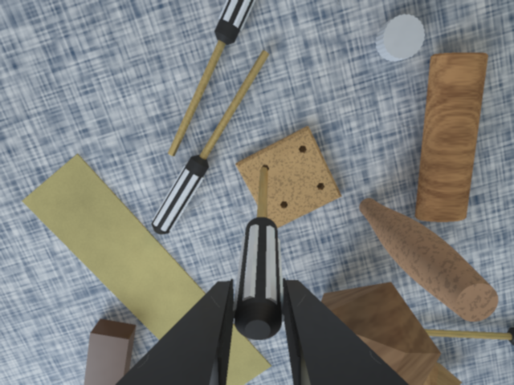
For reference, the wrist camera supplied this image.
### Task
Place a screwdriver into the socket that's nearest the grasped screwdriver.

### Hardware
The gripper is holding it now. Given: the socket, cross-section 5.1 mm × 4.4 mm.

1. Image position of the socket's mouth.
(265, 168)
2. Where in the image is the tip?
(263, 170)
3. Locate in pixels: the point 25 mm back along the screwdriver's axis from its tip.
(263, 186)
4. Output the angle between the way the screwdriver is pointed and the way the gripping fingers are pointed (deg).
12.5
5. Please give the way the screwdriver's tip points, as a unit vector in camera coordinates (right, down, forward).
[0.03, -0.38, 0.93]
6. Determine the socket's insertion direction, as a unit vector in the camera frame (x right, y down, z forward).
[-0.02, -0.24, 0.97]
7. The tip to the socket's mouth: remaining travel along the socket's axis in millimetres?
Can't tell exactly when looking along the axis: probably 0 to 19 mm. A look from the side would settle it.
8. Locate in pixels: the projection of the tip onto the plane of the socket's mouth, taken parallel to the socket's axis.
(263, 167)
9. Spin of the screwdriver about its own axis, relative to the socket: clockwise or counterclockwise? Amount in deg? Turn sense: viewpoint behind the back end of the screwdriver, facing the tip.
Can't tell exactly from this view: probably between 17.0° clockwise and 15.0° counterclockwise. A closer look or another angle would help.
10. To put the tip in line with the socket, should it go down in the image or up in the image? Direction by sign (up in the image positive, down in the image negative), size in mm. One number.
-1
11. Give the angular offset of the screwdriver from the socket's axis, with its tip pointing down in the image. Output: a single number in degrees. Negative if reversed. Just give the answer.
-8.2
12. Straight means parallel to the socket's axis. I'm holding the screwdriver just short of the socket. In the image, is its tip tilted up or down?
Up
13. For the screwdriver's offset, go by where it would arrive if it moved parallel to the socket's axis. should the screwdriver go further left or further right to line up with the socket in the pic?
further right
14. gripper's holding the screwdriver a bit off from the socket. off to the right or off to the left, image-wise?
to the left
